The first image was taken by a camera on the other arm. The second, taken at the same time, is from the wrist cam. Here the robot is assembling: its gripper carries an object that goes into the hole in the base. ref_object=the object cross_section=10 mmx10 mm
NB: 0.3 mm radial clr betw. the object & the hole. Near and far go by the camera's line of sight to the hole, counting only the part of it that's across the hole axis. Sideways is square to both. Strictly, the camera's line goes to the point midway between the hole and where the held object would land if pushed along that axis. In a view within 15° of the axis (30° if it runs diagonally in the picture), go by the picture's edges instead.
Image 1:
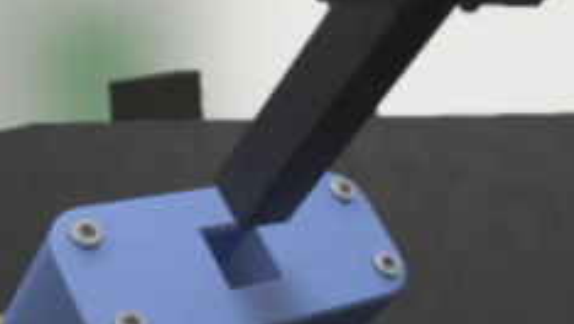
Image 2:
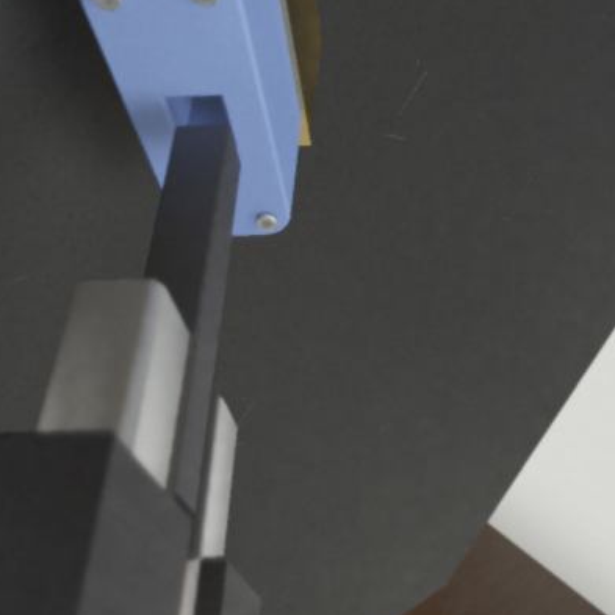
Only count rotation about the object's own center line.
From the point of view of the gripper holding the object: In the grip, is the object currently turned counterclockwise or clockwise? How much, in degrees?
0.0°
